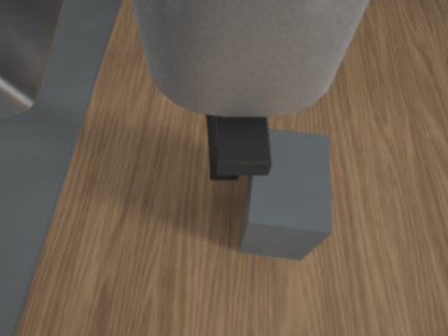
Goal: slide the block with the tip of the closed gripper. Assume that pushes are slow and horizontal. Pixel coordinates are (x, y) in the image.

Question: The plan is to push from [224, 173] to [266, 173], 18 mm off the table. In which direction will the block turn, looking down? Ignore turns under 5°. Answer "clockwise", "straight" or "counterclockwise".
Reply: clockwise
